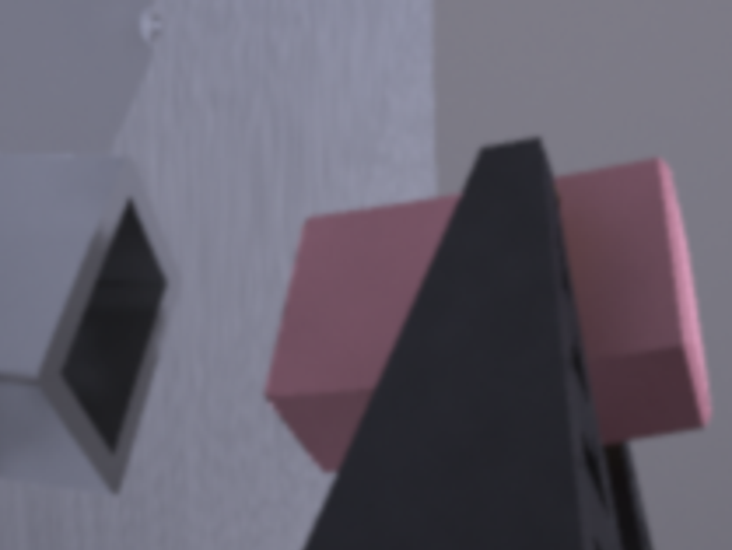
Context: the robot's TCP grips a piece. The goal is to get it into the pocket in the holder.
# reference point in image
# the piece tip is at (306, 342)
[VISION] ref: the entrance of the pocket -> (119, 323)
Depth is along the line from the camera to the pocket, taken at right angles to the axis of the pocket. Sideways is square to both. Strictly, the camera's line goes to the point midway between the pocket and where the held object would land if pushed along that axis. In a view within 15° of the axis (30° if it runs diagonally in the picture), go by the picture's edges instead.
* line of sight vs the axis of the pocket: 65°
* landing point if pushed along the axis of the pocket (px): (122, 334)
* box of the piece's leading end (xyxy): [263, 228, 342, 462]
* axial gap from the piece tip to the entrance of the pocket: 17.8 mm
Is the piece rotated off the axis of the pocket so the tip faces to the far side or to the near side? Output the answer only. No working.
far side
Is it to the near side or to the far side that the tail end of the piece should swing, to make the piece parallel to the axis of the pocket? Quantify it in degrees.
far side, 9°
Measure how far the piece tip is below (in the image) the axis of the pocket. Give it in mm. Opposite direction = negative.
1.0
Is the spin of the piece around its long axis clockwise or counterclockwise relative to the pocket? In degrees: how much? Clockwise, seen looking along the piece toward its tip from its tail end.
clockwise, 1°
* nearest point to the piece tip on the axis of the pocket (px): (305, 331)
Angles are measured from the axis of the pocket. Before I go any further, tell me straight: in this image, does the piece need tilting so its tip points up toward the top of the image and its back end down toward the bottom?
Yes
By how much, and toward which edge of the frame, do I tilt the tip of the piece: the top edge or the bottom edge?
6° toward the top edge
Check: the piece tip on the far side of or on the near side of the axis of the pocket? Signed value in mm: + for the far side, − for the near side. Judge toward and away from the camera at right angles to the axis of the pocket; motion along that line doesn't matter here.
0.6
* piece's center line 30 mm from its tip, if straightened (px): (653, 334)
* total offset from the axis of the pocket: 1.2 mm
